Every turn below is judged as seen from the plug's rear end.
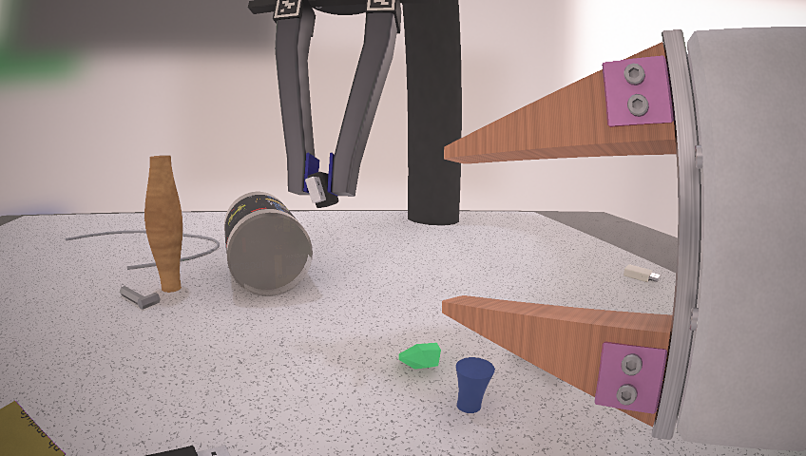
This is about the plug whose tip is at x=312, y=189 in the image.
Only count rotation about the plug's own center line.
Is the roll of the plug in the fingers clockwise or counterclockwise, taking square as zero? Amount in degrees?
Clockwise, 19°
